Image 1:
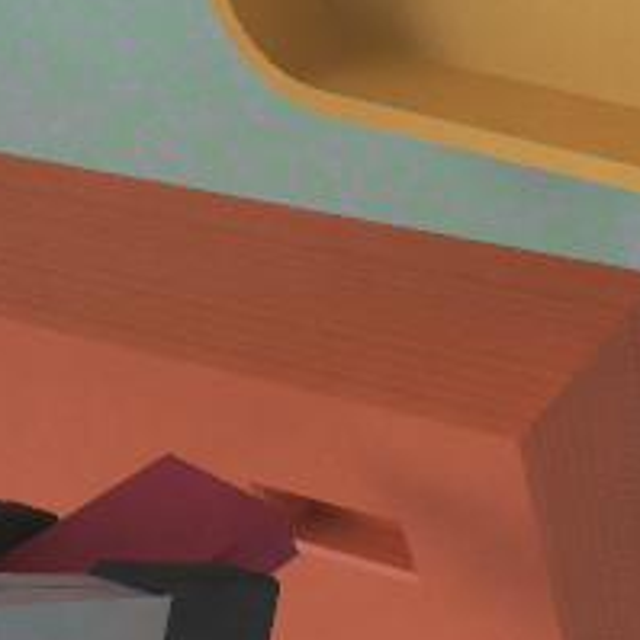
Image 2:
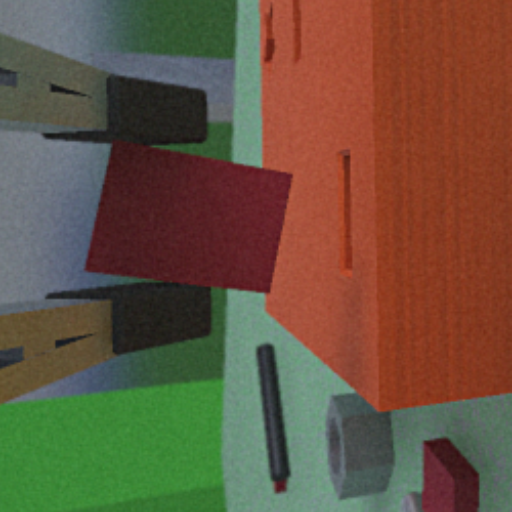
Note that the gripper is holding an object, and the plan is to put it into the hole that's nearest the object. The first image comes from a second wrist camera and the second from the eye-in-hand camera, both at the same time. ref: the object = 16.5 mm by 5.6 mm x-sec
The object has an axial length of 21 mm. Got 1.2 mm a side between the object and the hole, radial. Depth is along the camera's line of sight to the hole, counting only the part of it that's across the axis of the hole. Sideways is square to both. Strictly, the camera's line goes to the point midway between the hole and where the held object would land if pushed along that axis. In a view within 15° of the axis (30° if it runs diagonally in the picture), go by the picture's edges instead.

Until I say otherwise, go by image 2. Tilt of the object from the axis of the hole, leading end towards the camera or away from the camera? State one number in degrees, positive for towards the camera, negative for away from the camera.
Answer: -1

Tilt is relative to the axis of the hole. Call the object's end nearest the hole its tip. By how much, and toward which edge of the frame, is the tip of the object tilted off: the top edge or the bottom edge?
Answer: 12° toward the bottom edge

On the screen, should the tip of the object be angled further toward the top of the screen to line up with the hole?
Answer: Yes

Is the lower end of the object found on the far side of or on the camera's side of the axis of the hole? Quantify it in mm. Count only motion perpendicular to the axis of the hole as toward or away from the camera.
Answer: Camera's side, 15.2 mm

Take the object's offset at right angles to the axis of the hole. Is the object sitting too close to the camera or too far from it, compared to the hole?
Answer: Too close

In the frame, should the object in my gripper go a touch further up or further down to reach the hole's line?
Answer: up

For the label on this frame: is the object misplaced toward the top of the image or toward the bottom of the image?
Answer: Bottom
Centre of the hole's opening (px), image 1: [334, 533]
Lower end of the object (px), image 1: [233, 502]
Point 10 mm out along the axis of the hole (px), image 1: [278, 592]
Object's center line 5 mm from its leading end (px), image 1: [190, 531]
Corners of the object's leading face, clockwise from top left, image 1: [169, 451], [281, 508], [300, 553], [190, 496]
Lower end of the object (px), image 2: [278, 233]
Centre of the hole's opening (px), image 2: [344, 213]
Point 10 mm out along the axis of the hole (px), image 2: [278, 214]
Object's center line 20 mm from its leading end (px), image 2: [112, 206]
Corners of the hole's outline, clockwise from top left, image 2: [338, 156], [348, 153], [351, 273], [340, 269]
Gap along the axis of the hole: 12.1 mm
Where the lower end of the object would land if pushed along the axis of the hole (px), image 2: [367, 230]
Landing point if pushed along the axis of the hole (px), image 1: [311, 429]

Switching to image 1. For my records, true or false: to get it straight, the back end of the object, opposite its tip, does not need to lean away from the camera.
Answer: True
